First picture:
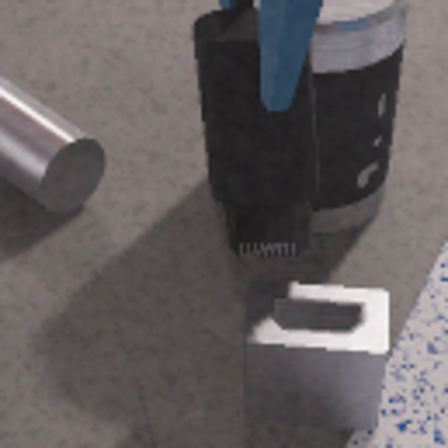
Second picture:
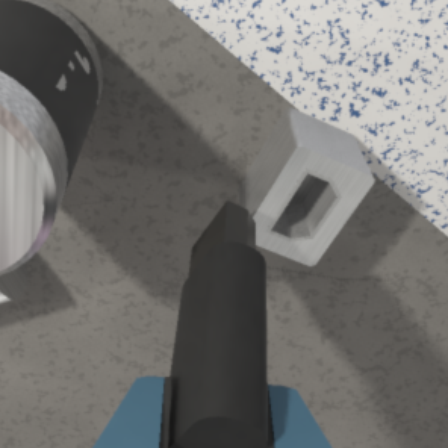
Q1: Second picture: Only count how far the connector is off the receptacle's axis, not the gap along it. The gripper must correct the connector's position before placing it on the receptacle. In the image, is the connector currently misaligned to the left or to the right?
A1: To the left
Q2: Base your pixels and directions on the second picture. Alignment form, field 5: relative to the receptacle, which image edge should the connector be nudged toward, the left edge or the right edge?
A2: Right edge
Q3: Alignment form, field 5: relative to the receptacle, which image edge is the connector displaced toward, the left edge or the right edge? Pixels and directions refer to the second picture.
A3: Left edge
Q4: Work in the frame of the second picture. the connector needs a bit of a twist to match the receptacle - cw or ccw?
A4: ccw
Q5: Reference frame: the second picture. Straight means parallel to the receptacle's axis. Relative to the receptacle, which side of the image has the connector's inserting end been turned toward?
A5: Right
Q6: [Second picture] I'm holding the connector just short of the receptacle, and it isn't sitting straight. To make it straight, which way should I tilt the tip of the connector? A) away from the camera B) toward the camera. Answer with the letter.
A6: A
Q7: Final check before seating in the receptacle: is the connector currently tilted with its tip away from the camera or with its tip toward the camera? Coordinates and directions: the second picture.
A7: It is tilted with its tip 6° toward the camera.
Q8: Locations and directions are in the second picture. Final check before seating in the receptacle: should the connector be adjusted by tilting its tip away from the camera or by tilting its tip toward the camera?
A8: It should be adjusted by tilting its tip 6° away from the camera.
